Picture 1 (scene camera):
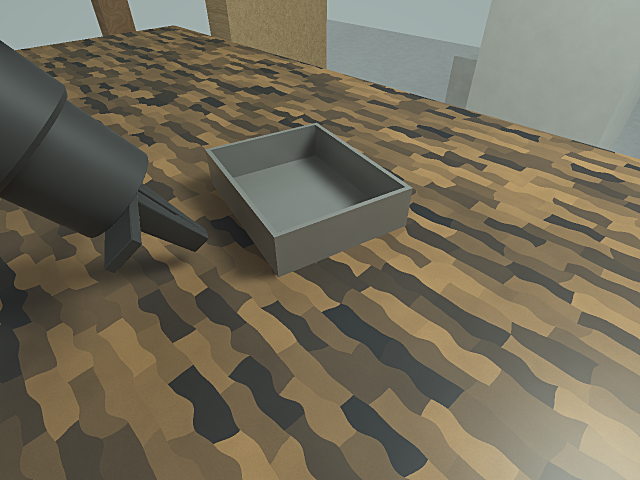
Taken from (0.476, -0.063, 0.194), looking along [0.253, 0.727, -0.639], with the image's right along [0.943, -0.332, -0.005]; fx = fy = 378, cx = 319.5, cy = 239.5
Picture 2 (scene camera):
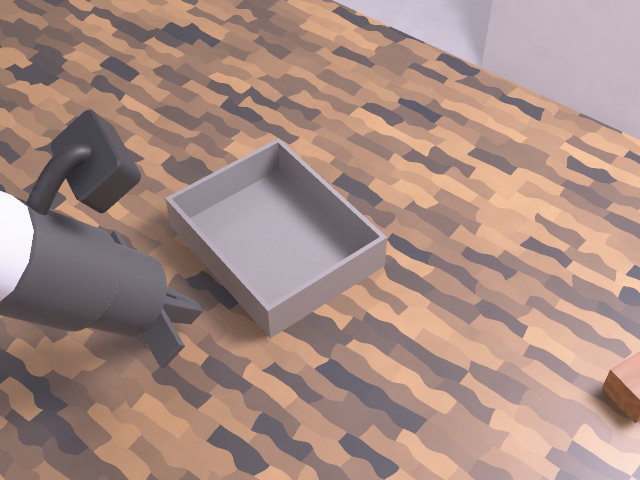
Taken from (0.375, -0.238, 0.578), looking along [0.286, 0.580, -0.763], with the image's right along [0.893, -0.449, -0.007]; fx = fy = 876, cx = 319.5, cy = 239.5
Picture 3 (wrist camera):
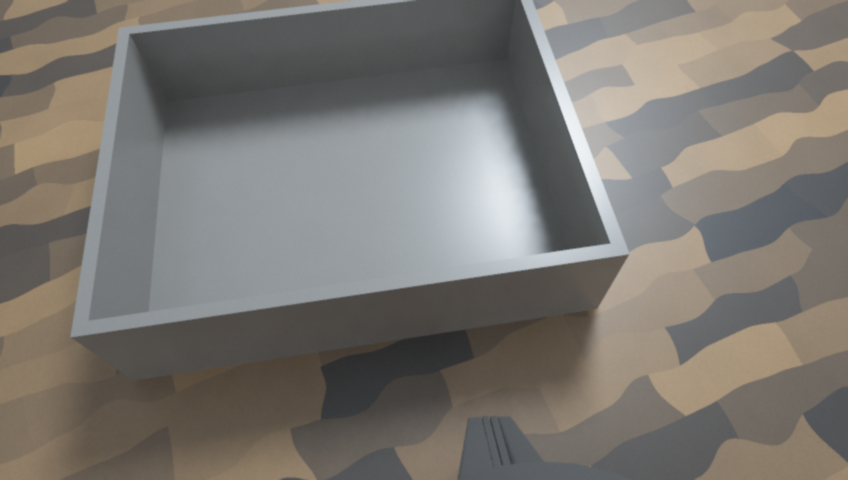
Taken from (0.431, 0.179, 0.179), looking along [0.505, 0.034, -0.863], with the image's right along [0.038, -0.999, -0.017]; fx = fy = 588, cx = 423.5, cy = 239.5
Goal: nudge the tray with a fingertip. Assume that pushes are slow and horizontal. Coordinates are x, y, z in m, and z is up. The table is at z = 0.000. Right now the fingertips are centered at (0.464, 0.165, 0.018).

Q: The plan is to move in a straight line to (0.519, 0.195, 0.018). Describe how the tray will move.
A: It slides along with almost no turn.
